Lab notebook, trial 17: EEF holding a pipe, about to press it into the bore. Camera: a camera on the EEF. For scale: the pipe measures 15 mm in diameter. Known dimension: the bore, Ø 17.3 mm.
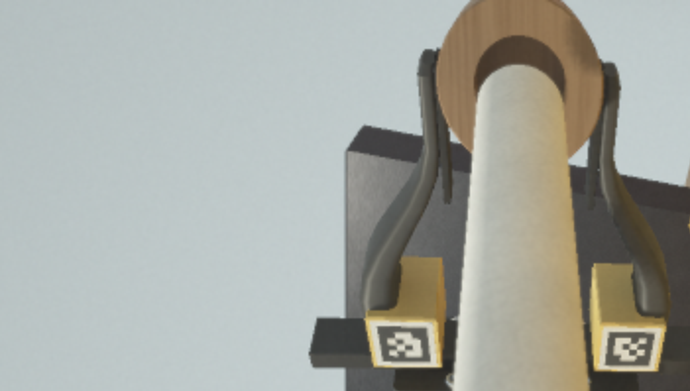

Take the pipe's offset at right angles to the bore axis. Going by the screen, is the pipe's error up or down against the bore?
The error is down on the screen.
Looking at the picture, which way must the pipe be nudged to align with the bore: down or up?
Up
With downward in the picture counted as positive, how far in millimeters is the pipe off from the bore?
+1.7 mm
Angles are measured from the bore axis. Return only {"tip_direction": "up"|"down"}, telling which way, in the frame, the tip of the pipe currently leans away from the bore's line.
{"tip_direction": "up"}
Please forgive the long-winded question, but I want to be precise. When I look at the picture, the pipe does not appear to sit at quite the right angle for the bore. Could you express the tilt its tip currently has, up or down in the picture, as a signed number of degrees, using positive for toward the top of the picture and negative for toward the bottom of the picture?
+13°
